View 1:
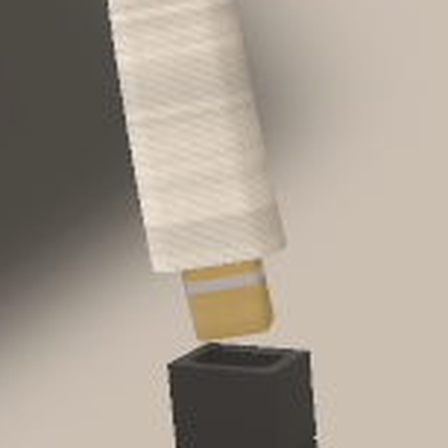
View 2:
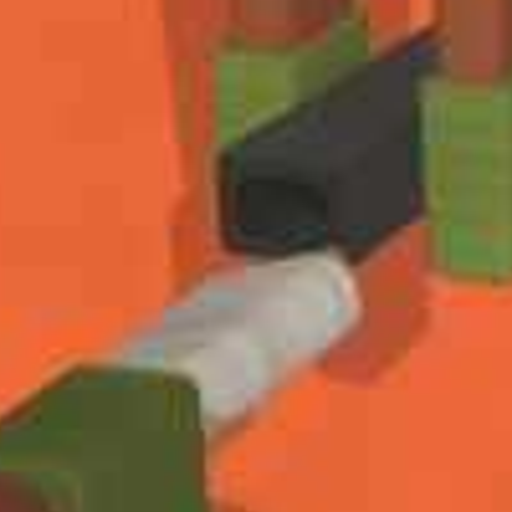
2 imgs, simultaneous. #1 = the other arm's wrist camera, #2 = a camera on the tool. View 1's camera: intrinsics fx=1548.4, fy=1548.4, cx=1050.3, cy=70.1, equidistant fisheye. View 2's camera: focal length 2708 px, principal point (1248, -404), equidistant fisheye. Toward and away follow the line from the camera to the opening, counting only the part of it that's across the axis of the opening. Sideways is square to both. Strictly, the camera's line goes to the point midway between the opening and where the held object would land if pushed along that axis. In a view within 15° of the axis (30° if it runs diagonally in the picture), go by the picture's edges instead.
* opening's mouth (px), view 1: (238, 357)
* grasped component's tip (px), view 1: (236, 330)
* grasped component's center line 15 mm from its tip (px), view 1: (201, 168)
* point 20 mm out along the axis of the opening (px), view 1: (224, 127)
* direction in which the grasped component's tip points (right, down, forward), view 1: [0.10, 0.98, 0.18]
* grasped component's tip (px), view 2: (308, 281)
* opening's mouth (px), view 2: (281, 212)
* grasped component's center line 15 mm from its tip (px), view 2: (236, 336)
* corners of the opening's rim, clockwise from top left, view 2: (233, 172), (327, 186), (330, 251), (237, 237)
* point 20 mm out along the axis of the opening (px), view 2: (148, 302)
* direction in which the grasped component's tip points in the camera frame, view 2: [0.00, -0.01, 1.00]
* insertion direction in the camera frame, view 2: [0.13, -0.10, 0.99]
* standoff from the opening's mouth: 1.1 mm
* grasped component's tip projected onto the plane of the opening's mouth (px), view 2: (315, 276)
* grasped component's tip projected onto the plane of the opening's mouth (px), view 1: (237, 342)
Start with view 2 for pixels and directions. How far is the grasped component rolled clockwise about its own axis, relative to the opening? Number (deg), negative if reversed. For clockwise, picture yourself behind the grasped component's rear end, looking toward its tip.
-16
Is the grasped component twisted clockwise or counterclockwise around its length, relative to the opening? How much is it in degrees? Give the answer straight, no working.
16 degrees counterclockwise
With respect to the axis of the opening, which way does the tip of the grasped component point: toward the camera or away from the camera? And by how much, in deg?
9 degrees away
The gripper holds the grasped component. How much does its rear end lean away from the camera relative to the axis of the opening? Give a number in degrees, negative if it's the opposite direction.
-9
